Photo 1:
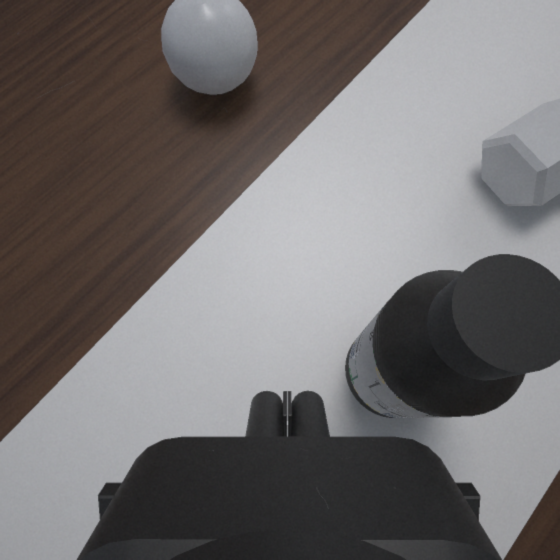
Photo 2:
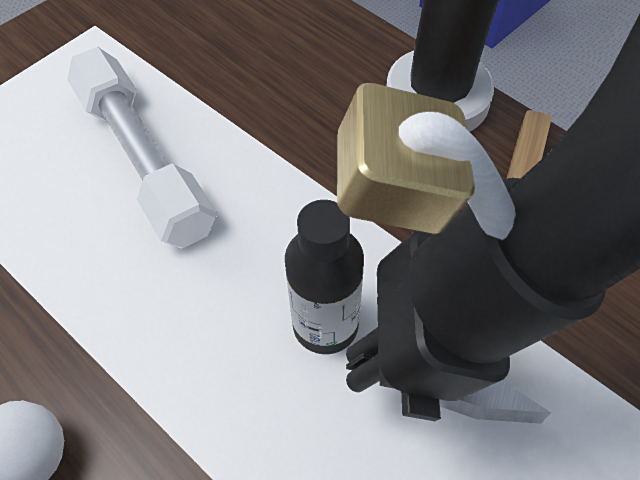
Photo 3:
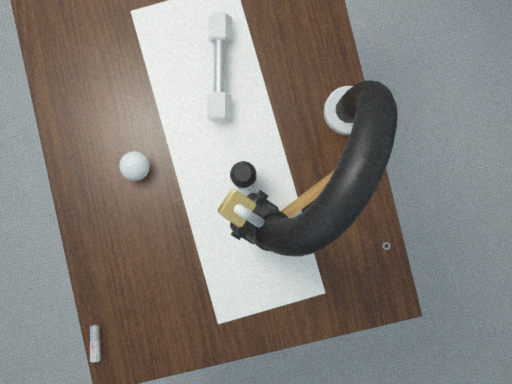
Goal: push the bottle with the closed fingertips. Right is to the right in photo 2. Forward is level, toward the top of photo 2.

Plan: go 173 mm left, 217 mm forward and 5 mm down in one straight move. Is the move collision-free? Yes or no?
No
